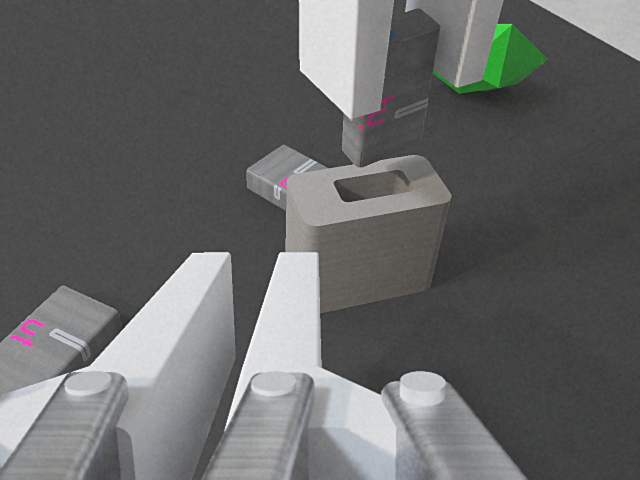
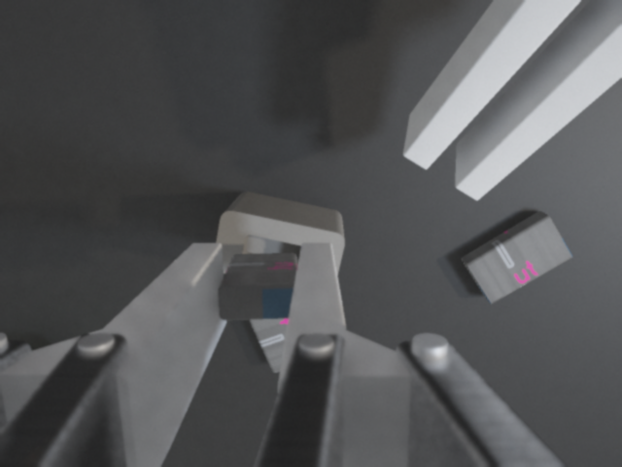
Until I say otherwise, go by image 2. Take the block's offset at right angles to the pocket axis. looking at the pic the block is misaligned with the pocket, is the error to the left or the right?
to the left

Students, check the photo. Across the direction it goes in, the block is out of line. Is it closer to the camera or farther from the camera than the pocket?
Farther

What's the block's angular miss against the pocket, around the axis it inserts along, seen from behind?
13 degrees counterclockwise

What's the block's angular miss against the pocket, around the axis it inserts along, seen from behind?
13 degrees counterclockwise

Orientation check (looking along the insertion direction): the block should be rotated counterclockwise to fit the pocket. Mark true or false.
False

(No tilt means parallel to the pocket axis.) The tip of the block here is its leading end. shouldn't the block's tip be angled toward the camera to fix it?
yes

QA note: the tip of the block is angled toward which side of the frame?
Left
